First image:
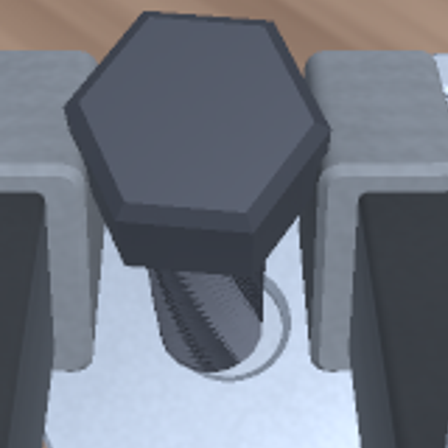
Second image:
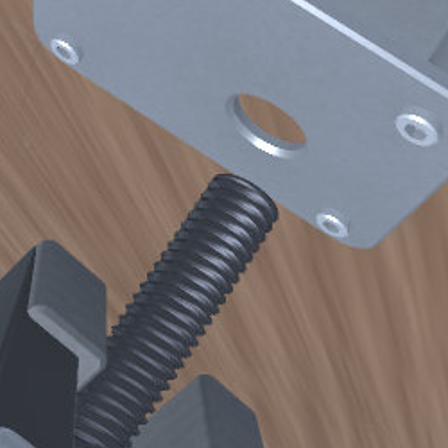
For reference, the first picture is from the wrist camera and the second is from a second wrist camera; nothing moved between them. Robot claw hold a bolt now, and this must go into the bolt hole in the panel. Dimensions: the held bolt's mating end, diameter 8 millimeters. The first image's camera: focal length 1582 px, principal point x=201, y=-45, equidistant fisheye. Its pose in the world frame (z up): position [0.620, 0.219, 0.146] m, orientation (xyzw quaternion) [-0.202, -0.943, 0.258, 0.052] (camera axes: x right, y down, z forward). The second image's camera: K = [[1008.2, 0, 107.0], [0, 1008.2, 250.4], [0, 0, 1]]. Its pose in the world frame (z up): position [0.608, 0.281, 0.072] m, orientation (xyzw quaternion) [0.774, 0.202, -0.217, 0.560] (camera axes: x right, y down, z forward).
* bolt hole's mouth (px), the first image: x=228, y=321
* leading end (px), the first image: x=210, y=324
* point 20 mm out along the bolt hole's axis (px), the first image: x=231, y=236
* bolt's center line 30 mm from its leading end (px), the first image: x=200, y=172
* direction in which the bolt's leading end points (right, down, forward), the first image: [0.03, 0.51, 0.86]
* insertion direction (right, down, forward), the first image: [0.01, 0.51, 0.86]
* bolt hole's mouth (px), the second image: x=266, y=127
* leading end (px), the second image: x=246, y=196
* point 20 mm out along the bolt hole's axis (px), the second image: x=161, y=276
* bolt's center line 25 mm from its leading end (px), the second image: x=110, y=403
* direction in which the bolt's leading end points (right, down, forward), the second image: [0.55, -0.79, 0.28]
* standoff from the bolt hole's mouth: 0.0087 m
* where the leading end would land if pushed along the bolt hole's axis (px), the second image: x=290, y=131
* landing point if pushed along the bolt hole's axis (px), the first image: x=210, y=356
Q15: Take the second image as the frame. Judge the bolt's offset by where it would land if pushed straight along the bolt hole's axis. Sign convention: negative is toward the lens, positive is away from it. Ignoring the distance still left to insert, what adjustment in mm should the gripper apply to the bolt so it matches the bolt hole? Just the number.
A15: 2.2
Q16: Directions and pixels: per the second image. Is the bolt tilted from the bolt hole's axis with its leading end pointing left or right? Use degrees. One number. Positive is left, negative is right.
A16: 1
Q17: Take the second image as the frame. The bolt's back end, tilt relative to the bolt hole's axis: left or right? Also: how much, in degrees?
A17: right, 1°
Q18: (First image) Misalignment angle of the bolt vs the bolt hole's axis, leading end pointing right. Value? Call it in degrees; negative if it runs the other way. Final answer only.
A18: 1
